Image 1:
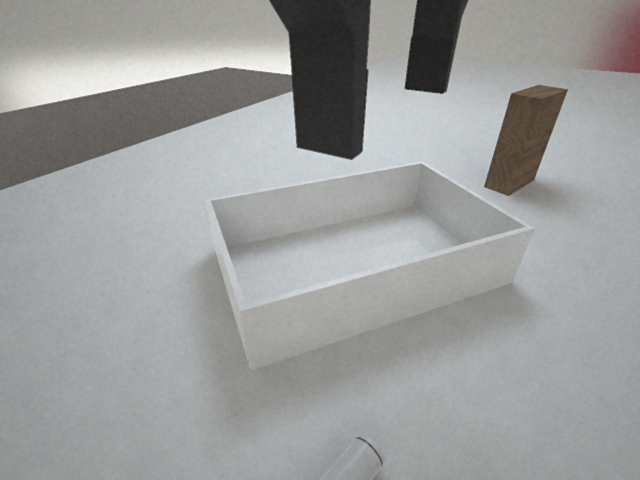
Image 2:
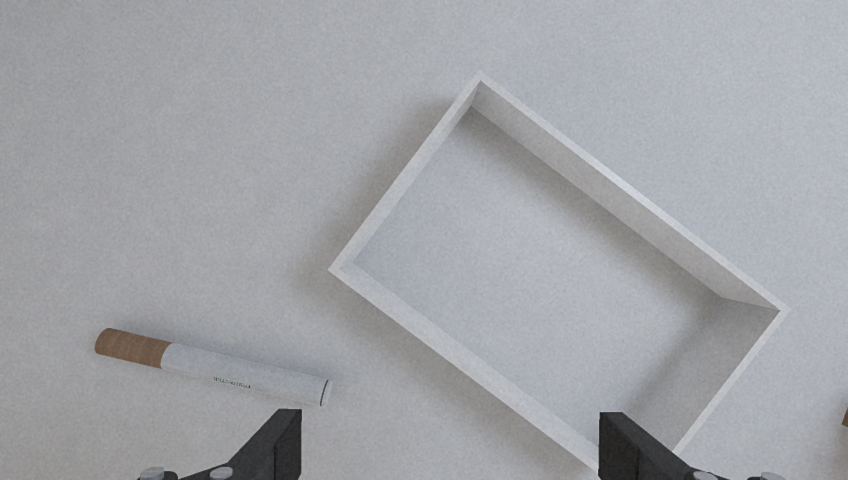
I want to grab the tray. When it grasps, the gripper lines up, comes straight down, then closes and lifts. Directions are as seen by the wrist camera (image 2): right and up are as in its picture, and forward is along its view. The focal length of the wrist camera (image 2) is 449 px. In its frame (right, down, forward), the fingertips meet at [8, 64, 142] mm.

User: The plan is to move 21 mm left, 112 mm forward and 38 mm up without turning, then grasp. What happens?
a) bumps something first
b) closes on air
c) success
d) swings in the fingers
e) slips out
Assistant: c

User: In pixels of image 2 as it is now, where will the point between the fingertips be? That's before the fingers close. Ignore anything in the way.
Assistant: [401, 286]

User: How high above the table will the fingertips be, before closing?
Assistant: 28 mm

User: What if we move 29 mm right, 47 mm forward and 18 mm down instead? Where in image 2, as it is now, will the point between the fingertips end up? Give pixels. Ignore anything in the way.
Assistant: [513, 434]
